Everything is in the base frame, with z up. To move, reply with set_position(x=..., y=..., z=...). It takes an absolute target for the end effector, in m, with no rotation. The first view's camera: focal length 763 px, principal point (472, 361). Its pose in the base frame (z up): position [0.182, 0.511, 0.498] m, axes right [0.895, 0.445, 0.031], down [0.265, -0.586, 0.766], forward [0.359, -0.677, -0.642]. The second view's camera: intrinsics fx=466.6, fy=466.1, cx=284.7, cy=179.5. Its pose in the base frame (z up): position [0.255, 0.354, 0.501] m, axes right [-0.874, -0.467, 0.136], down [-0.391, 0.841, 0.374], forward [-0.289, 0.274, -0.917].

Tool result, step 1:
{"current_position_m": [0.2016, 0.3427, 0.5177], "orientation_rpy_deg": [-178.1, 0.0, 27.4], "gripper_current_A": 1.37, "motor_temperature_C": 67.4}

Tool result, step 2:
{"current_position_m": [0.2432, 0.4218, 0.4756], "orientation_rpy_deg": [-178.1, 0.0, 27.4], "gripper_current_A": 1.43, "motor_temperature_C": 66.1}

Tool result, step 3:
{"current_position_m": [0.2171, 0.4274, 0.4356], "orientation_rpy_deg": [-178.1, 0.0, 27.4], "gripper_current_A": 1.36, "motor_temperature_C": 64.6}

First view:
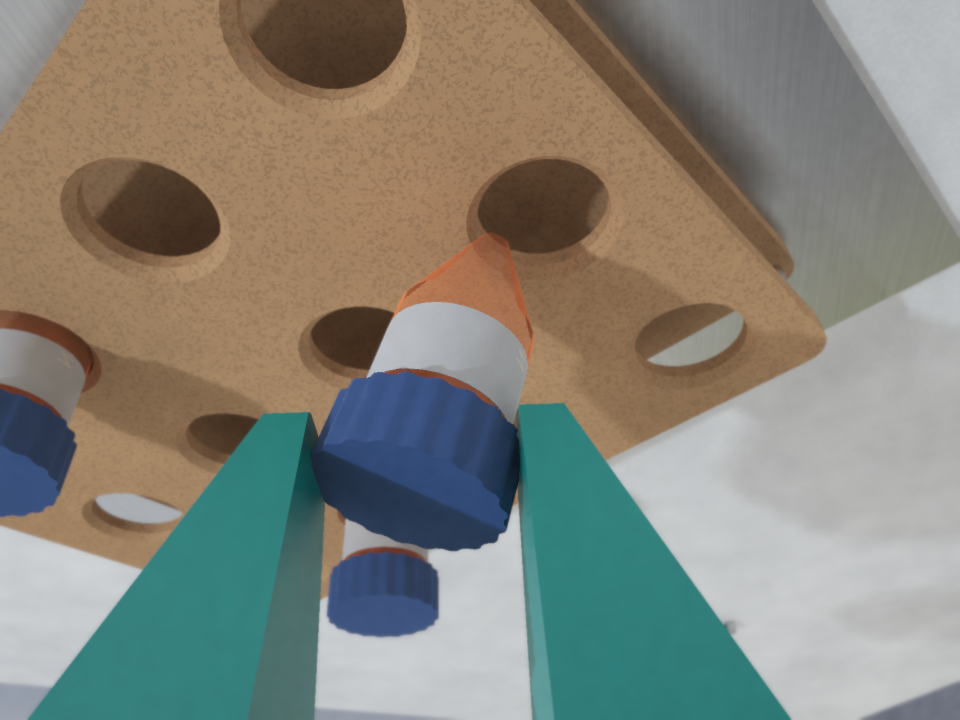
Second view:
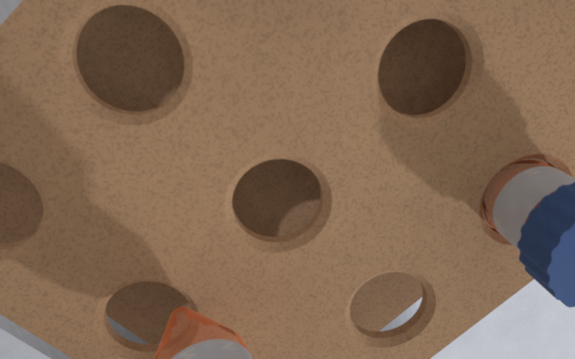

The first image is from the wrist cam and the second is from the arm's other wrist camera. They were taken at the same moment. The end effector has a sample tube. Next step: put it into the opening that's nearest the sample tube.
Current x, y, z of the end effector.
[0.2171, 0.4274, 0.4356]

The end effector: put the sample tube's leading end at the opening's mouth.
set_position(x=0.2239, y=0.4344, z=0.4335)

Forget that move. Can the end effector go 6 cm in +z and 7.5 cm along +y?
set_position(x=0.2171, y=0.5024, z=0.4956)
